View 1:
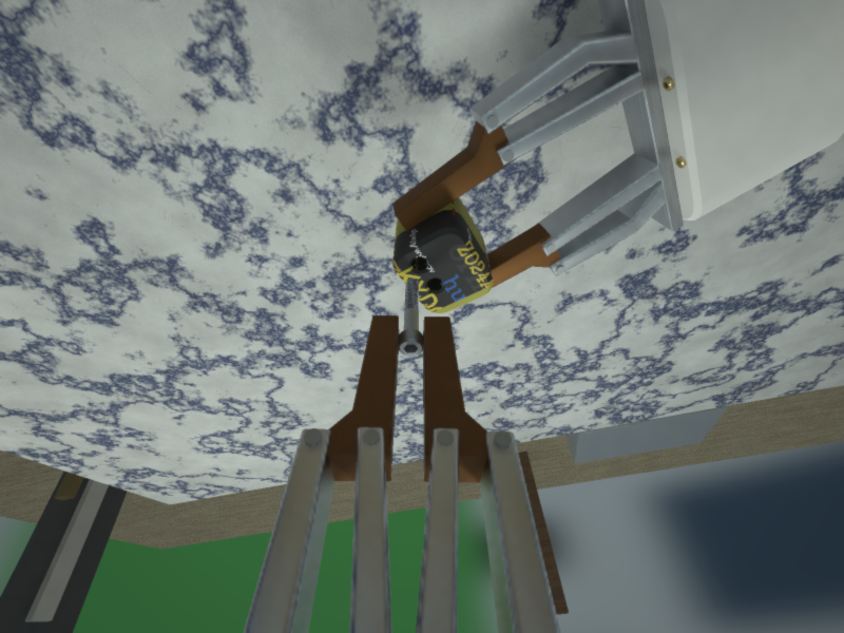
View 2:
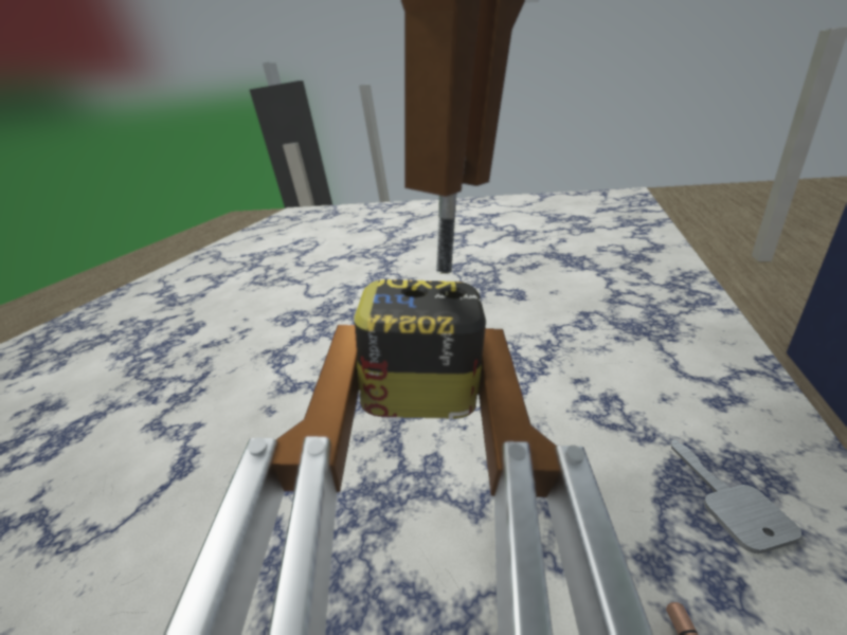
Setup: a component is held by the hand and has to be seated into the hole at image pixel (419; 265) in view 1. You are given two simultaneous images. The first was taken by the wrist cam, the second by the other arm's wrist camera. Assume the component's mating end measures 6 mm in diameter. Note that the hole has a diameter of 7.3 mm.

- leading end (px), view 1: (412, 283)
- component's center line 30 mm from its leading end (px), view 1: (411, 332)
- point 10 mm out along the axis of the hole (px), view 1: (419, 279)
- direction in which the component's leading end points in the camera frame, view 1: [0.00, -0.68, 0.74]
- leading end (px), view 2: (443, 271)
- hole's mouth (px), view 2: (453, 292)
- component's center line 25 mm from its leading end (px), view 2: (447, 198)
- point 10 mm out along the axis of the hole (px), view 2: (455, 265)
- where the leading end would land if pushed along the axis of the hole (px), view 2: (443, 285)
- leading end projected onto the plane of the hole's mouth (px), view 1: (412, 276)

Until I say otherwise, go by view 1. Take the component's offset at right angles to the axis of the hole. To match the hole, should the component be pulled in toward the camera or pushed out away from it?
Pulled in

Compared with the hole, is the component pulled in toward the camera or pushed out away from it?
Pushed out

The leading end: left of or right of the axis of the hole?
left
